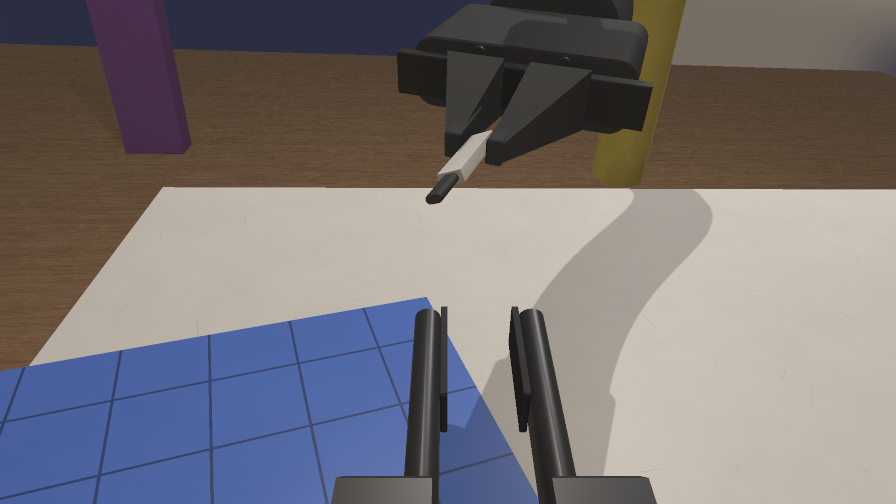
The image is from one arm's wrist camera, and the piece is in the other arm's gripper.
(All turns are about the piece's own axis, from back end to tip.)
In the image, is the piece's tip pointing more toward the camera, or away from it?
toward
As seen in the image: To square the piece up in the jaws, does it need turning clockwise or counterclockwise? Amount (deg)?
25 degrees clockwise
